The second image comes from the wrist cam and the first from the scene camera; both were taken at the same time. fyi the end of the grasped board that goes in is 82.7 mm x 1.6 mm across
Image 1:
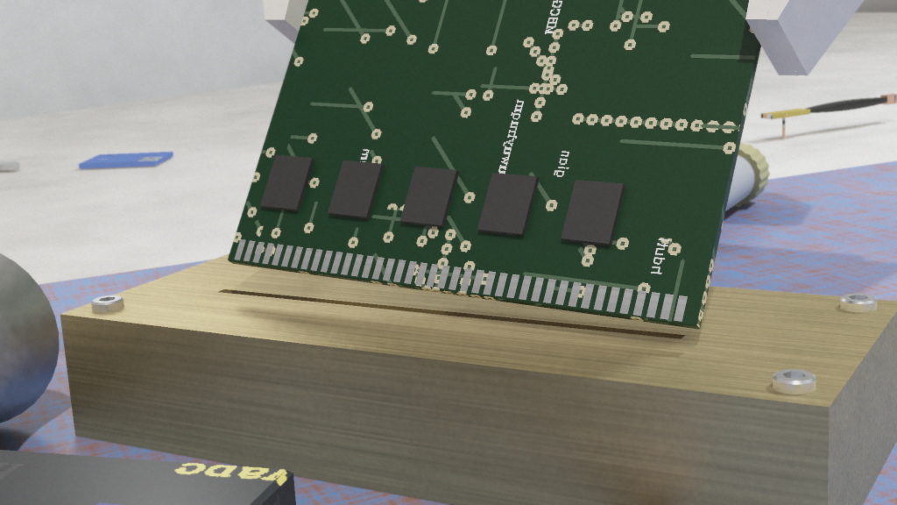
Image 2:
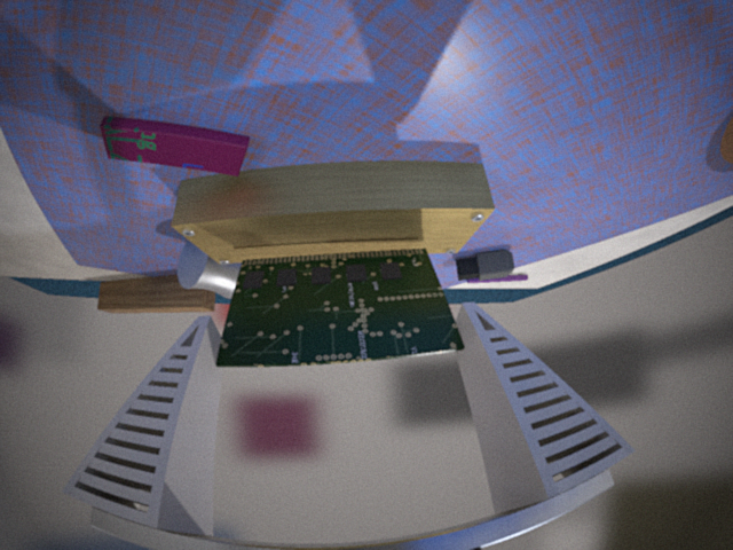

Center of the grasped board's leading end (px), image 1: [438, 291]
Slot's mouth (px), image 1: [429, 311]
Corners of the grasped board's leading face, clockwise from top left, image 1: [235, 262], [683, 324], [686, 327], [241, 265]
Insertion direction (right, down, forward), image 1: [0.05, 0.97, 0.23]
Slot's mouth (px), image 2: [323, 242]
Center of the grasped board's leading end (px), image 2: [333, 254]
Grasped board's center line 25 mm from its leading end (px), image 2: [335, 295]
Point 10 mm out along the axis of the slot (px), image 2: [323, 264]
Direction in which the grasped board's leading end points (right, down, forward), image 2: [-0.11, -0.67, 0.74]
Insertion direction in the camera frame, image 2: [-0.06, -0.96, 0.27]
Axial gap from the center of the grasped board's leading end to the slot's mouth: 4.5 mm
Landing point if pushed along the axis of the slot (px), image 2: [333, 244]
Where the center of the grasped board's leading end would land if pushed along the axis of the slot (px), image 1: [440, 320]
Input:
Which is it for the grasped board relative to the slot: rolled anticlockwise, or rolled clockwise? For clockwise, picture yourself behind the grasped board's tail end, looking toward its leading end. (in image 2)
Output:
Clockwise
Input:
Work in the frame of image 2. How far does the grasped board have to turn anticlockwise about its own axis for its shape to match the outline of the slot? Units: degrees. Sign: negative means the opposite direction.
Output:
2
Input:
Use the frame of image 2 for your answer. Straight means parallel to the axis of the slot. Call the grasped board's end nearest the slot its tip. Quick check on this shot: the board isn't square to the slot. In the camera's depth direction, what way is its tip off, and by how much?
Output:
Away from the camera, 32°
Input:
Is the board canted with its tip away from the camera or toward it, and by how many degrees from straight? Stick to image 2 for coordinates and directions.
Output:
Tip away from the camera, 32°
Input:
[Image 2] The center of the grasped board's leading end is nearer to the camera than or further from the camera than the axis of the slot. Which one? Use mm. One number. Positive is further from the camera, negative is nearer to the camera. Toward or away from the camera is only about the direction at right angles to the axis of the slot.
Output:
3.5
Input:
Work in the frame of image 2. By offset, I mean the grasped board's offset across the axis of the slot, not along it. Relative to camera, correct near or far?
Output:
Near
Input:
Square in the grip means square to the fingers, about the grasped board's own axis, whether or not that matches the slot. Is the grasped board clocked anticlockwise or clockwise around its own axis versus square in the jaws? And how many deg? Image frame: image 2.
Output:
1 degree anticlockwise
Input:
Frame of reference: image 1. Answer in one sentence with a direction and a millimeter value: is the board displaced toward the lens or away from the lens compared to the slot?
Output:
It is displaced 5.4 mm toward the lens.
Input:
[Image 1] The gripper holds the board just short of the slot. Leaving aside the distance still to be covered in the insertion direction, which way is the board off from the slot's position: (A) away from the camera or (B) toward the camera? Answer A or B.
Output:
B
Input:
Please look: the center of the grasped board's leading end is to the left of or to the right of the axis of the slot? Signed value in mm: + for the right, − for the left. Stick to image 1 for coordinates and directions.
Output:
1.7
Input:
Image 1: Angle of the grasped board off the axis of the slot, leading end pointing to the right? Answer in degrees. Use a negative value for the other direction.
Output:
-18
